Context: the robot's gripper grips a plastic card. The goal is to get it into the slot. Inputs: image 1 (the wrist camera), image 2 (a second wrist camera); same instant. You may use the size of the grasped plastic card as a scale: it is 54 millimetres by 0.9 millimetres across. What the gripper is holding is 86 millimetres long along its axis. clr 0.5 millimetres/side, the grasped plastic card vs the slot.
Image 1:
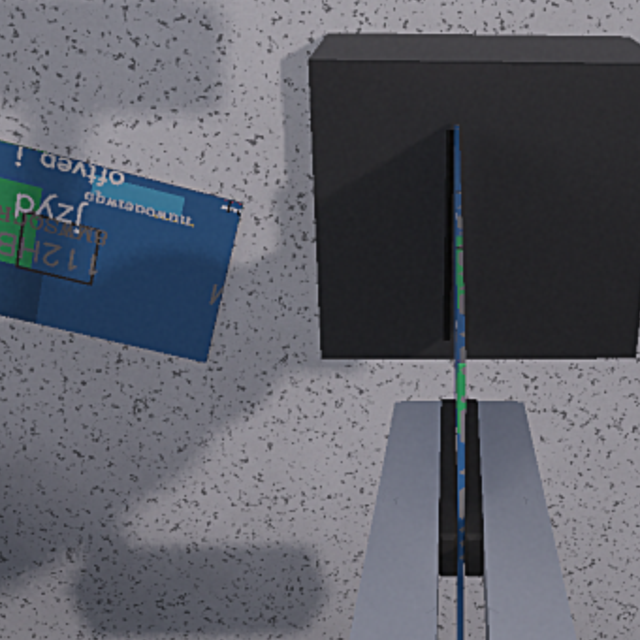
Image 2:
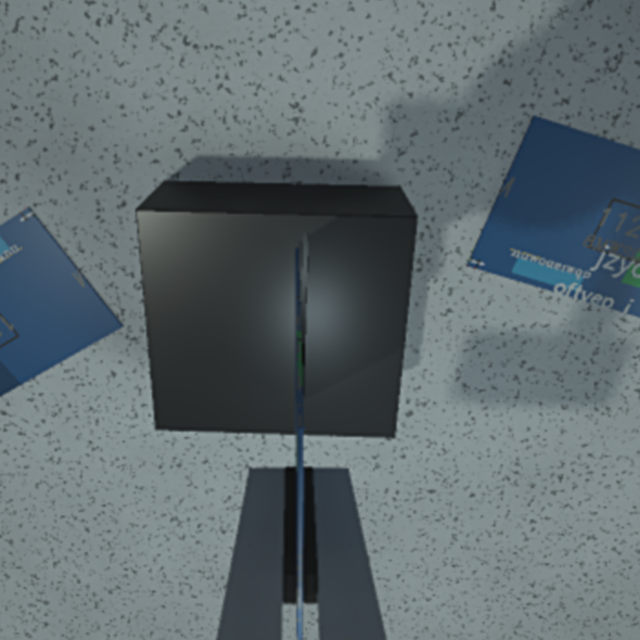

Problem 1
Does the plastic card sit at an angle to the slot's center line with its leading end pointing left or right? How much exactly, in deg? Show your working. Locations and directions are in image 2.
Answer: Leading end at (296, 333)
50 mm back along its center line: (298, 434)
If it were straight, that would be at (291, 440)
The difference has a component of 6.4 px right
At about 4.55 px/mm, that's 6.4 / 4.55 = 1.4 mm
Its tail end leans asin(1.4 / 50) = 2° that way, so its leading end points left
Answer: 2° left
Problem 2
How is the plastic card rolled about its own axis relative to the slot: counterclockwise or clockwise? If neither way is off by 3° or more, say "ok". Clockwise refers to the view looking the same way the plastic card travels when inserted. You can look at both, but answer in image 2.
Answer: ok
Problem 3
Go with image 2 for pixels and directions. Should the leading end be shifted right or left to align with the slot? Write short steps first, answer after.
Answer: Leading end at (296, 333), slot at (303, 319)
Gap along the axis ≈ 3.3 mm
Pushed straight in, it lands at (297, 327)
Its miss has a component of 5.8 px left
Scale that way ≈ 3.29 px/mm
Offset = 5.8 / 3.29 = 1.8 mm
Answer: right
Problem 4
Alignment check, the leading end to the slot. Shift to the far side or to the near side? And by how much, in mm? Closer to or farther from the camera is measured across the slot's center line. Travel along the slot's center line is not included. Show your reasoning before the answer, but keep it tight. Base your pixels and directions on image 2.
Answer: Image 2: leading end at (296, 333), slot at (303, 319)
Image 1: leading end at (456, 235), slot at (448, 240)
Let g be the gap along the axis, d the offset away from image 2's camera, and s the offset to the right in image 2
s ≈ -1.8 mm
In image 2 it looks 4.2 mm out along the axis: 0.45 g + 0.89 d + 0.01 s = 4.2
In image 1 it looks -1.1 mm out along the axis: 0.43 g - 0.9 d - 0.07 s = -1.1
Solving: g = 3.4 mm, d = 3.0 mm
Answer: 3.0 mm to the near side
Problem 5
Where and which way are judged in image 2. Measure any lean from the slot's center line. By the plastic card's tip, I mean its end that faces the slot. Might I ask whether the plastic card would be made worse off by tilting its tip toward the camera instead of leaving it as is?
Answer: No
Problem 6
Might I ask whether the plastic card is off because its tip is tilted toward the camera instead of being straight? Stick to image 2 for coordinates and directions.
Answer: No
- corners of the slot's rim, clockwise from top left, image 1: (446, 132), (454, 132), (450, 338), (443, 338)
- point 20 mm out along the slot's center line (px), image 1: (450, 280)
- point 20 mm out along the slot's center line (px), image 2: (302, 352)
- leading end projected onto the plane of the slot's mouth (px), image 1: (456, 229)
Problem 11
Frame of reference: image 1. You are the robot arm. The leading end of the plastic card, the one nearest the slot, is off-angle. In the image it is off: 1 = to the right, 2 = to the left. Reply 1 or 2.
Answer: 1
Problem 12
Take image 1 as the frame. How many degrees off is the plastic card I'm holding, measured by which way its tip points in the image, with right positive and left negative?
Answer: 2°
